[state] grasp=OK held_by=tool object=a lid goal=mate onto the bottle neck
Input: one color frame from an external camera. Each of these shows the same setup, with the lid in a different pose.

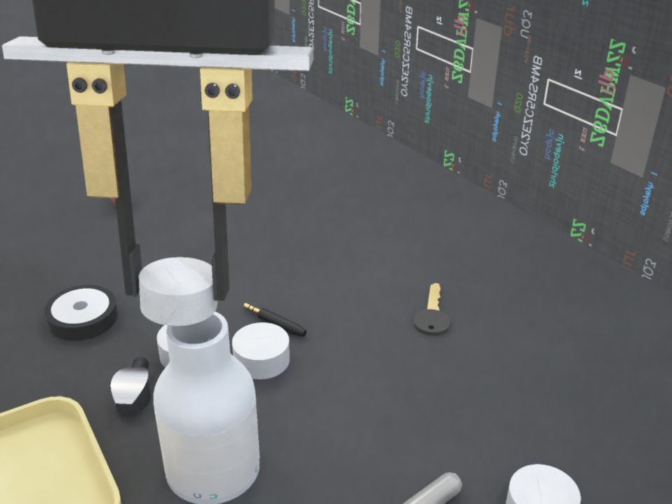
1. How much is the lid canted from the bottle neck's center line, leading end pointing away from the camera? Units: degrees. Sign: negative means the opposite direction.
-6
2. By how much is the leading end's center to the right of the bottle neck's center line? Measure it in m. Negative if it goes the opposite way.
-0.0068
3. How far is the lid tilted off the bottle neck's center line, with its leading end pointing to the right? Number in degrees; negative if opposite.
-5
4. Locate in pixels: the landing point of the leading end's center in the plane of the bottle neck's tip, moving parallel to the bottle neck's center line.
[182, 327]

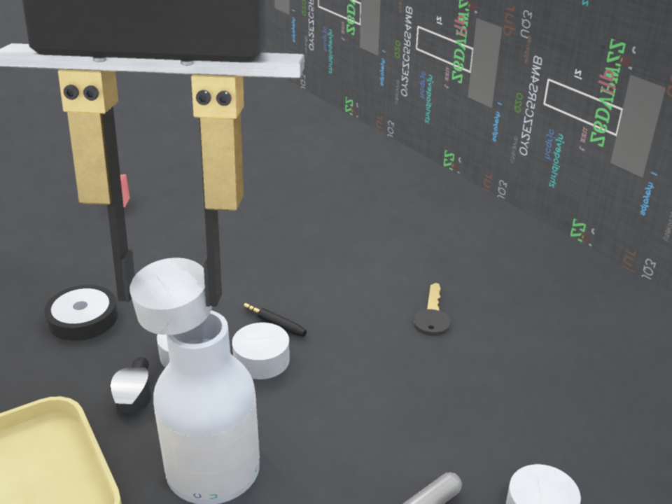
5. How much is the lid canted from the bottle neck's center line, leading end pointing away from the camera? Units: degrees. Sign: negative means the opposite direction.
4
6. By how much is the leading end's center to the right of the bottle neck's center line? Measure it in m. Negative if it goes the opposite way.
-0.0089
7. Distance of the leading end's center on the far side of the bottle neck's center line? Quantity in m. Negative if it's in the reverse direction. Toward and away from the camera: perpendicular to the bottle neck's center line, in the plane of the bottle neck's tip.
0.0023
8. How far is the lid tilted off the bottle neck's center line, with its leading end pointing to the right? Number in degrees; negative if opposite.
4
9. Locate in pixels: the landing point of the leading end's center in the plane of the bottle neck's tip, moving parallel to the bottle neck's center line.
[177, 327]

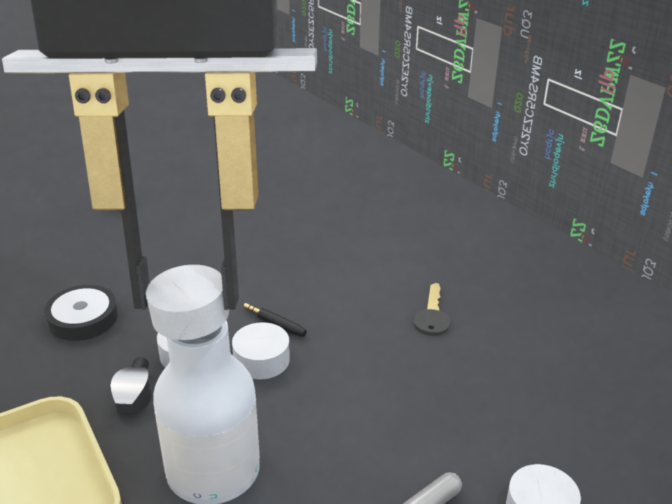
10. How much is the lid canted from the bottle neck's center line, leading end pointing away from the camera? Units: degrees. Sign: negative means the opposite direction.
-1
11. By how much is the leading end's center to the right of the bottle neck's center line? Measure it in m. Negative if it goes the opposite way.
-0.0020
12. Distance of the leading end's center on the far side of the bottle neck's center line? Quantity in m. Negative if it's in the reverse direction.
-0.0066
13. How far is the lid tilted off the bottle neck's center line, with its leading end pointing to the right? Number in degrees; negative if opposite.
3
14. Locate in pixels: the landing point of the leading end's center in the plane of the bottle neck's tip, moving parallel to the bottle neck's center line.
[193, 337]

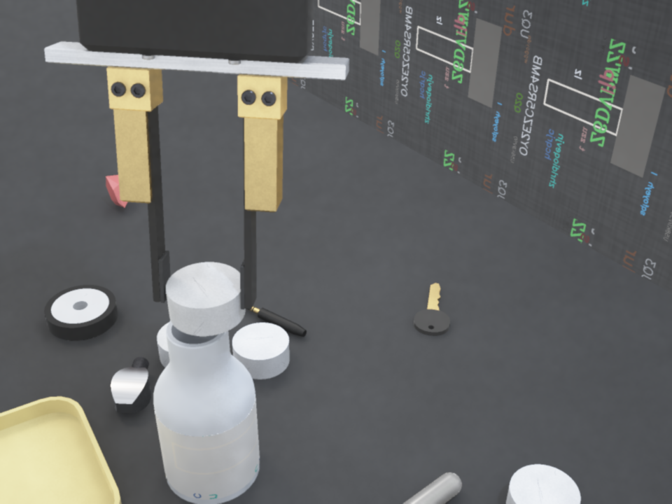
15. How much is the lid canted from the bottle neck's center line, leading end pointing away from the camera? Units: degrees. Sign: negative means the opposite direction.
0
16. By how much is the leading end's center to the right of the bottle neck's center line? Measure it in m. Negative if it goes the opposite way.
0.0058
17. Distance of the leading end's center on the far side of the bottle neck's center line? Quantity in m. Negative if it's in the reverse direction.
-0.0026
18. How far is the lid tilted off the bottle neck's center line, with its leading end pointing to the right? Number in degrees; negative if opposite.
0
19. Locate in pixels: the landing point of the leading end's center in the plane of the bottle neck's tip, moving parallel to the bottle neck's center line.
[209, 329]

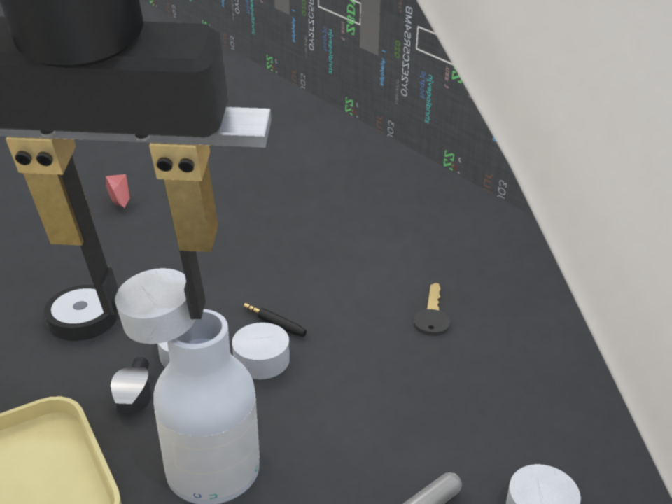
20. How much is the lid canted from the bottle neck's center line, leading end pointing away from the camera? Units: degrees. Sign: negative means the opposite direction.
2
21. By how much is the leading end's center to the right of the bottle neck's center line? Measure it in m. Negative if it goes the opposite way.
-0.0159
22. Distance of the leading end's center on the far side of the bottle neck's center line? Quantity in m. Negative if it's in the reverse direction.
0.0059
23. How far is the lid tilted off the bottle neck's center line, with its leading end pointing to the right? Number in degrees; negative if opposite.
5
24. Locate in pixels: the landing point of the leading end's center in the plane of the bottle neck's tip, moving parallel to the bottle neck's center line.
[161, 324]

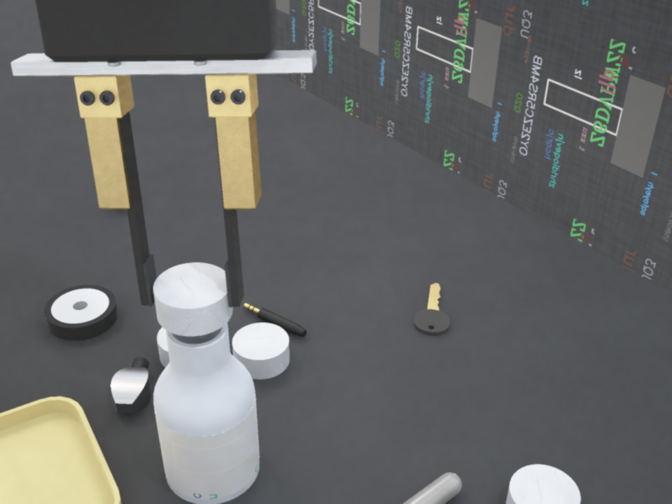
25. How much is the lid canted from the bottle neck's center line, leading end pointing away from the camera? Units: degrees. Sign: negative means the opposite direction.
0
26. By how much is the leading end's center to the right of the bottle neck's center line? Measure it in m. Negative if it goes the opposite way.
0.0000
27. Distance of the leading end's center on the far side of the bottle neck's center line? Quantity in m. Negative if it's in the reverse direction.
-0.0001
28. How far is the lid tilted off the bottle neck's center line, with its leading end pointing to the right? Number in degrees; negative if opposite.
-1
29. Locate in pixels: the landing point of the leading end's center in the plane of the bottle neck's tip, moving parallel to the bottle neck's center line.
[196, 327]

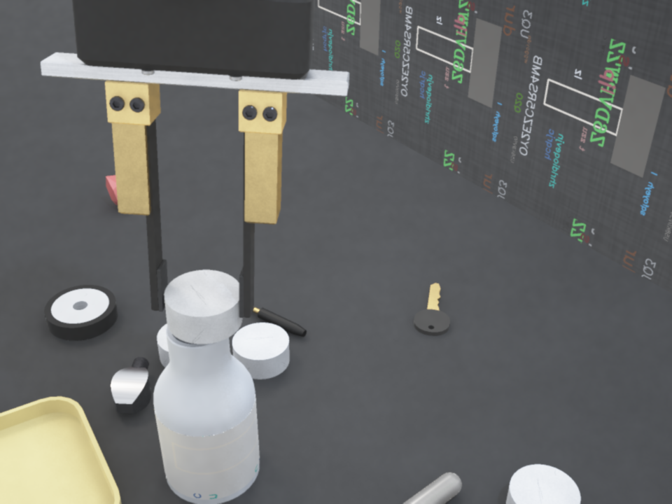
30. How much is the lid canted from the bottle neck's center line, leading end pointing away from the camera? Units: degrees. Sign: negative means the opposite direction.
1
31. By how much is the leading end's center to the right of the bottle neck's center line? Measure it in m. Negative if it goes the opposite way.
0.0041
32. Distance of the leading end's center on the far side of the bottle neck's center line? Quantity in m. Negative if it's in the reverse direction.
-0.0026
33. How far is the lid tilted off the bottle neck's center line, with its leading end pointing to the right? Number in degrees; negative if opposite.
-2
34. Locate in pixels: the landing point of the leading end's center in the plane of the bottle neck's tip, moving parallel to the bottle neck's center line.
[206, 329]
